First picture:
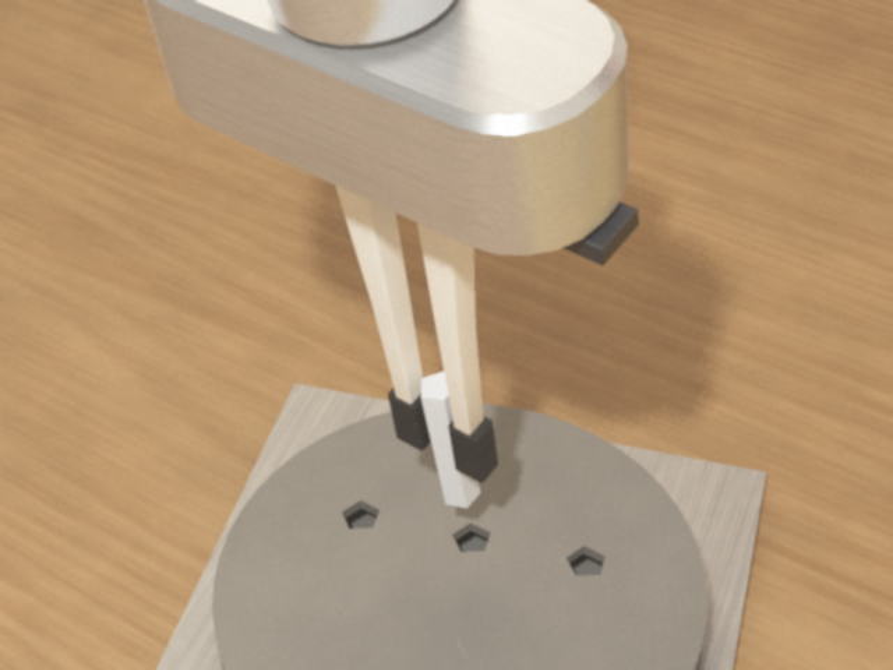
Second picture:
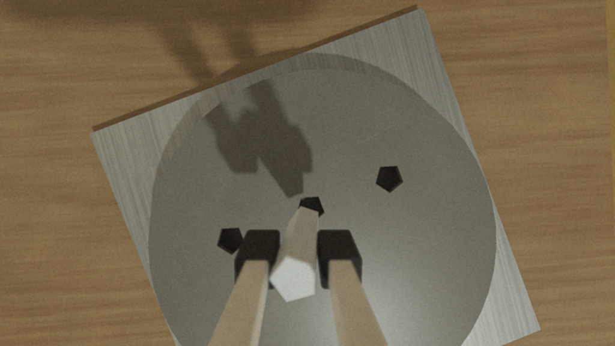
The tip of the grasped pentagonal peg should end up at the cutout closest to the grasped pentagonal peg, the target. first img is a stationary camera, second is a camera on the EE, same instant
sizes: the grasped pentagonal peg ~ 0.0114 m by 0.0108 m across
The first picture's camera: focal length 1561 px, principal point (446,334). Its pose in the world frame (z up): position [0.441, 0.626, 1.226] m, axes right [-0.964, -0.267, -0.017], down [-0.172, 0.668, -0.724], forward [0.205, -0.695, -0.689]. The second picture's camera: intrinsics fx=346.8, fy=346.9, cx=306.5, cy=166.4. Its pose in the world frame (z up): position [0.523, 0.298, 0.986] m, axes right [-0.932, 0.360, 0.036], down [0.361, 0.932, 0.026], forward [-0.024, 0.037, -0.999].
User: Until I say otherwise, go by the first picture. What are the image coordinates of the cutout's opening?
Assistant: (471,538)
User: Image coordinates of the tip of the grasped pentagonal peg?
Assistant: (461,494)
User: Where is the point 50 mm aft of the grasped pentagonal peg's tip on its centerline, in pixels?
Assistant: (437,385)
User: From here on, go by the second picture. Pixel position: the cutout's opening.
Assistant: (310,209)
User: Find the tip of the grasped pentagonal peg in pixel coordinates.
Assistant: (305,220)
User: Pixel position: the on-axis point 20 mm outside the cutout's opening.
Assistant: (312,216)
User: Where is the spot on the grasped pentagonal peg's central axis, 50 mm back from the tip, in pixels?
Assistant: (294,279)
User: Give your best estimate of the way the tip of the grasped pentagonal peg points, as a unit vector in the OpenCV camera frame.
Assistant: [0.05, -0.12, 0.99]
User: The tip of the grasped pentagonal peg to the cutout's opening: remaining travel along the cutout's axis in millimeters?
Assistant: 21 mm
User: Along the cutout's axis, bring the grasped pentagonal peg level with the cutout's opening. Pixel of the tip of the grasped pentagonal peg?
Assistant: (304,212)
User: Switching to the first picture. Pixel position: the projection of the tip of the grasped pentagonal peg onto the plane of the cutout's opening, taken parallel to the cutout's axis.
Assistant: (462,537)
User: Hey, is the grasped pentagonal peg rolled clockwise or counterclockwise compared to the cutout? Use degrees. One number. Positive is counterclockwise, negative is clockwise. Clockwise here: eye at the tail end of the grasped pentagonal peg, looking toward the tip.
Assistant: -21
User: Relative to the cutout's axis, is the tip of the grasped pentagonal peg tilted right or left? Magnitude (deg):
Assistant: right, 7°
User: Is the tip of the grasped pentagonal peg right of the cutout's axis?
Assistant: no
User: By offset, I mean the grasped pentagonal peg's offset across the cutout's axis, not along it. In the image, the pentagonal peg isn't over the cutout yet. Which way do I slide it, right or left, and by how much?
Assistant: Right, 3 mm
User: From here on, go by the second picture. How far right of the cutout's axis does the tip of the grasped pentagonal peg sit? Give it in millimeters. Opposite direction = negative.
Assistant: -3
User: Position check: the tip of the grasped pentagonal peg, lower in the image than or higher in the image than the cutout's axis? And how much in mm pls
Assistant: lower, 1 mm
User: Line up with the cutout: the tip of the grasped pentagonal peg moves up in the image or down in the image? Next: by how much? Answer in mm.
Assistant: up, 1 mm
